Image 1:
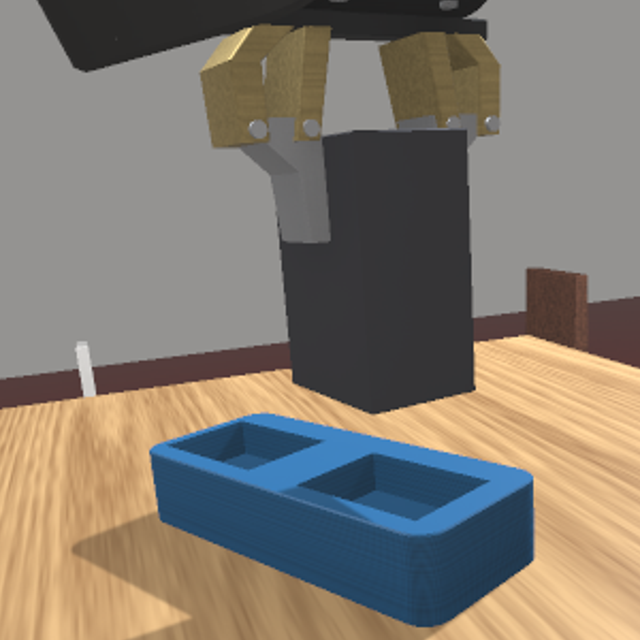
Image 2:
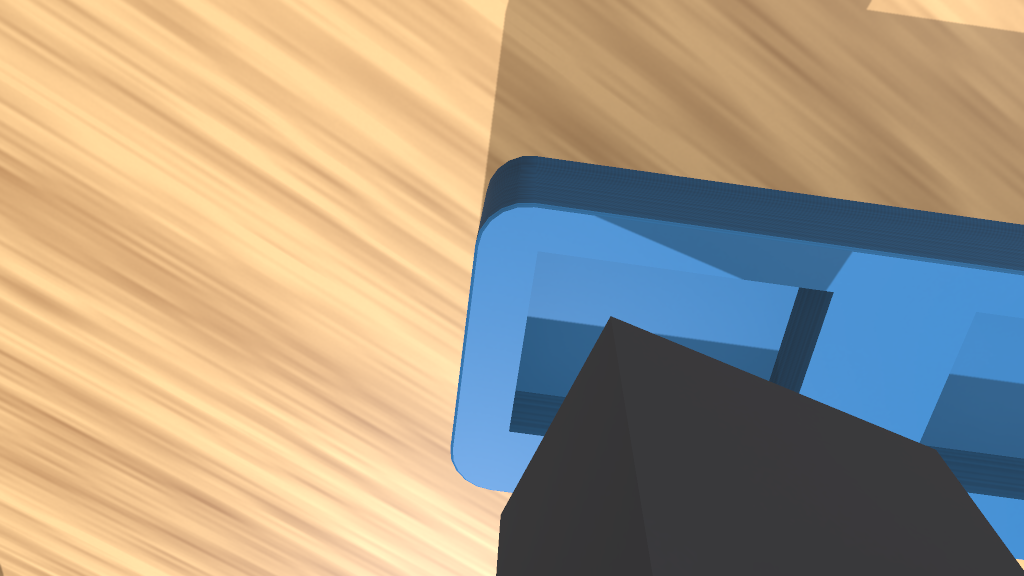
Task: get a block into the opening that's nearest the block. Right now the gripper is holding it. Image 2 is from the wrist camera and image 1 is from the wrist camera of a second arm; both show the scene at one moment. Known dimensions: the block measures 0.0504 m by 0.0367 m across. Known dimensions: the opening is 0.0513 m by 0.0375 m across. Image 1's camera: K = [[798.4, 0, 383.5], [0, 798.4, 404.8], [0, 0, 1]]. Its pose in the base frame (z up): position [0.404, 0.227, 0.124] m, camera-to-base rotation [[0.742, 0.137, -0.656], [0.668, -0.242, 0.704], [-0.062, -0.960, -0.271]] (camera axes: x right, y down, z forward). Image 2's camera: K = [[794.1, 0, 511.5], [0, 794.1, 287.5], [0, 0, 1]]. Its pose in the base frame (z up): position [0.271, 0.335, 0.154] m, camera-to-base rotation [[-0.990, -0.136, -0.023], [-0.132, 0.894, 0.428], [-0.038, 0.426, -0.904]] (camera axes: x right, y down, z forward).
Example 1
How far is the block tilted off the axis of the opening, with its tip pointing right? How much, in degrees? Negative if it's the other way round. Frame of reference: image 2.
0
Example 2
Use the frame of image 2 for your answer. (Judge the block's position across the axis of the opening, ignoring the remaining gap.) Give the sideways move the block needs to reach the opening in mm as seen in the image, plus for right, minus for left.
-2 mm
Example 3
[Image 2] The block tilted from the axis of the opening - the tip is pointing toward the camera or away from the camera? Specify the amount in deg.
0°
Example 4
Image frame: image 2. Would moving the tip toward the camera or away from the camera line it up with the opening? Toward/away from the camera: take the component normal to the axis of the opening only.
toward
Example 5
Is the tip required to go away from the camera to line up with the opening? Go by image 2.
no
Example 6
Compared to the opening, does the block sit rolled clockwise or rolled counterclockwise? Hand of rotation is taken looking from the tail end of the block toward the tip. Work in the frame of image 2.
clockwise
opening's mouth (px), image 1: [392, 482]
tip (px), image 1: [379, 387]
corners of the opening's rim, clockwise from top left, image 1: [296, 484], [373, 452], [490, 480], [415, 521]
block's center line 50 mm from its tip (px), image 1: [369, 226]
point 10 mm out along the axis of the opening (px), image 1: [390, 453]
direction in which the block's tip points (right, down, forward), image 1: [0.06, 0.96, 0.27]
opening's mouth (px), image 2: [662, 365]
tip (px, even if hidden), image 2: [710, 481]
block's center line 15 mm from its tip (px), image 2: [732, 557]
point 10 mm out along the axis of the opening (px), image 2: [670, 395]
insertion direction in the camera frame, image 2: [0.04, -0.43, 0.90]
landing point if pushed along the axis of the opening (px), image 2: [677, 368]
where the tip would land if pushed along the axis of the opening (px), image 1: [386, 481]
